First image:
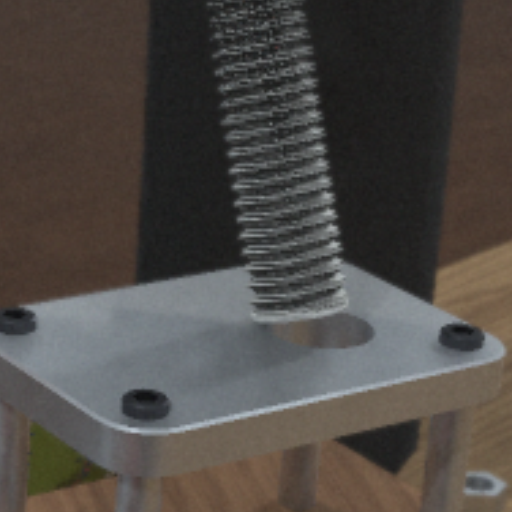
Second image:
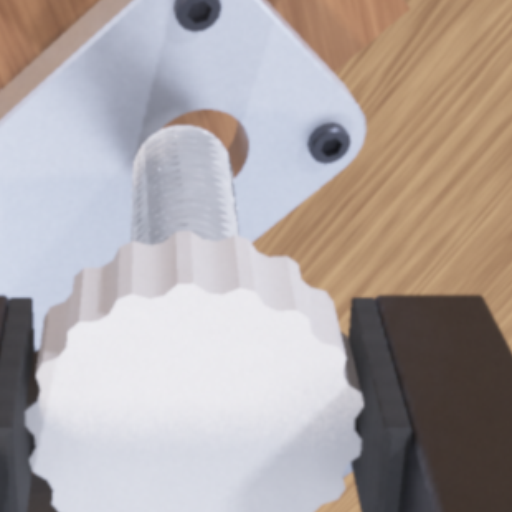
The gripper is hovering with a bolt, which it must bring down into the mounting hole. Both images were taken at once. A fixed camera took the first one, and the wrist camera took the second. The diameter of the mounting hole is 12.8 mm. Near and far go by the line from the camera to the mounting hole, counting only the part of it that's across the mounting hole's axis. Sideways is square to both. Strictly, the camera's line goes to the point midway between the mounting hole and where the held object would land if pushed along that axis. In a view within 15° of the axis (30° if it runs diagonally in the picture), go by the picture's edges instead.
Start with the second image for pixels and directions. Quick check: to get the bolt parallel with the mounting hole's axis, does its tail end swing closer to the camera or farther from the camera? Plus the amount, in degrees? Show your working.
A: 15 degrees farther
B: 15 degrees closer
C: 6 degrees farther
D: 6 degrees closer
Leading end at (182, 169)
50 mm back along its center line: (192, 399)
If it were straight, that would be at (318, 471)
The difference has a component of 97.7 px closer to the camera
At about 7.32 px/mm, that's 97.7 / 7.32 = 13.3 mm
Its tail end leans asin(13.3 / 50) = 15° that way, so its leading end points farther from the camera
So: A

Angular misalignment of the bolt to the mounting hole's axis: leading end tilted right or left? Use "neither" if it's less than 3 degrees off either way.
right
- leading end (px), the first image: (300, 313)
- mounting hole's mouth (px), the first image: (320, 327)
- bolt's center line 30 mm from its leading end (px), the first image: (263, 58)
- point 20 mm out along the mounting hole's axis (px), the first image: (336, 165)
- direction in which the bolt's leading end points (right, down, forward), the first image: [0.16, 0.98, 0.13]
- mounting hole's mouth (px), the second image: (198, 154)
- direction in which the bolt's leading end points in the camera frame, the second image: [0.00, -0.50, 0.87]
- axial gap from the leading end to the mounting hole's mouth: 1.8 mm
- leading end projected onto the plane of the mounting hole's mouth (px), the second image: (178, 161)
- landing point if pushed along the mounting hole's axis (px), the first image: (299, 327)

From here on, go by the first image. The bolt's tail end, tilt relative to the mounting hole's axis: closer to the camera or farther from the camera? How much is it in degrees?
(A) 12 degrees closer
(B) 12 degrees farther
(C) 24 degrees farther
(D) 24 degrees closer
B

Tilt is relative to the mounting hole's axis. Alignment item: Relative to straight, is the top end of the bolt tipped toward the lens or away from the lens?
The top end is tipped 12° away from the lens.
